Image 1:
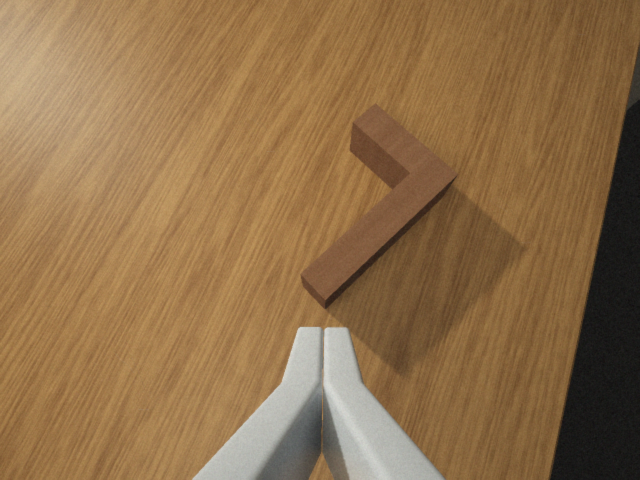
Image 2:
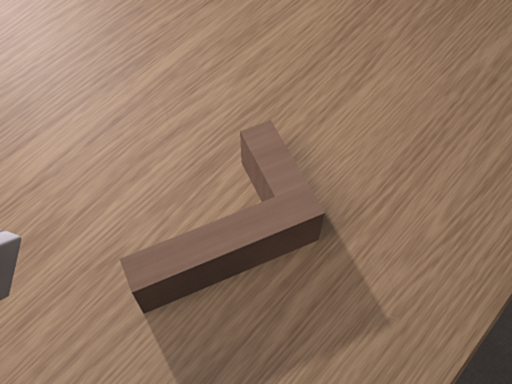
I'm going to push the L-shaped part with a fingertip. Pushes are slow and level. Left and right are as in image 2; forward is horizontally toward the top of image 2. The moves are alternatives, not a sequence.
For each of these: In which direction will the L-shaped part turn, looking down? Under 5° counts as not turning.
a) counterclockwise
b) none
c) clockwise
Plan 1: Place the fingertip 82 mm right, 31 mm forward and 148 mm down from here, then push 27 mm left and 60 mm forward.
c
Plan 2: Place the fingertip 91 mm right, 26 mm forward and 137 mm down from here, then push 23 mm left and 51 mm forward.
b
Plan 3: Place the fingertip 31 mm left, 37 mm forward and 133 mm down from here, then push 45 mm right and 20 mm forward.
b
